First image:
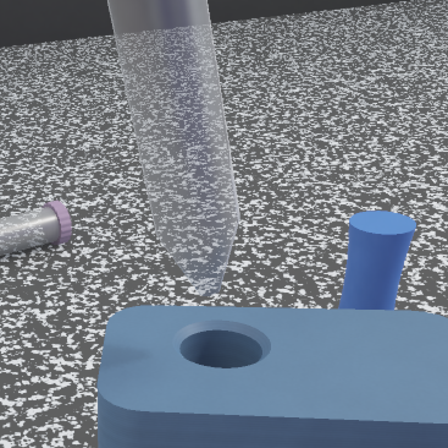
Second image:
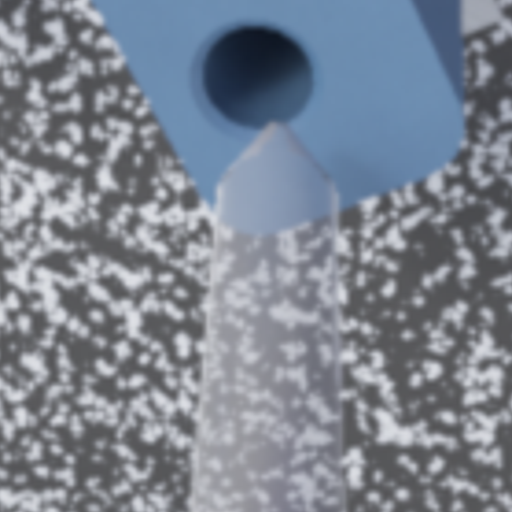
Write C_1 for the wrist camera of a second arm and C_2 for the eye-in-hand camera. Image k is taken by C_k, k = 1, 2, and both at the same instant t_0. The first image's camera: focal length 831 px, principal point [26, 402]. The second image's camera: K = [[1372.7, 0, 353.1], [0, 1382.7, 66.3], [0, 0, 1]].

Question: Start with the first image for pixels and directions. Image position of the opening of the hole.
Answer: [221, 343]

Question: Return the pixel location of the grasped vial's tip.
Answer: [209, 291]

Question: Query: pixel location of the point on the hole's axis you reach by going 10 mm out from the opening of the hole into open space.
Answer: [224, 303]

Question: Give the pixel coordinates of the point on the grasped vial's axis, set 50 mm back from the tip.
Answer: [165, 49]

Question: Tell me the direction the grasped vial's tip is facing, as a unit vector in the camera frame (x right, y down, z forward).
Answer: [0.27, 0.82, 0.50]

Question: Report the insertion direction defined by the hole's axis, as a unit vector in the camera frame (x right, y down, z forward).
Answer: [0.06, 0.83, 0.55]

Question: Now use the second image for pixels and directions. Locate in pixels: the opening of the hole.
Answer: [256, 82]

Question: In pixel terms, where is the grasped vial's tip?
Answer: [278, 132]

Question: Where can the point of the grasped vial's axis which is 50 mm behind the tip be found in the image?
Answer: [271, 383]

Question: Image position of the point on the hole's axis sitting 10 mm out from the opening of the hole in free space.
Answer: [248, 109]

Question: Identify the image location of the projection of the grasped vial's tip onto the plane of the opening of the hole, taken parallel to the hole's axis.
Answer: [289, 92]

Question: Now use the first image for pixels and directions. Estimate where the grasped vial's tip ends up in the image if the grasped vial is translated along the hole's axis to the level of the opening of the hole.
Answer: [205, 351]

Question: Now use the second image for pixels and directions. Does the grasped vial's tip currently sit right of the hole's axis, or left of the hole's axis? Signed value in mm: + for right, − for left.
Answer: 5.6

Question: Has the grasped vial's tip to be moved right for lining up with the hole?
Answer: No

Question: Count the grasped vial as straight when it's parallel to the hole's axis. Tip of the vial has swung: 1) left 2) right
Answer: 1

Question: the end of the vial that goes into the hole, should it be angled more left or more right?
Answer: right

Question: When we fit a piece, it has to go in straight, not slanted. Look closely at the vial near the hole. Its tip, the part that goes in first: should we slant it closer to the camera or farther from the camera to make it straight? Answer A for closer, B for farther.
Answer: B
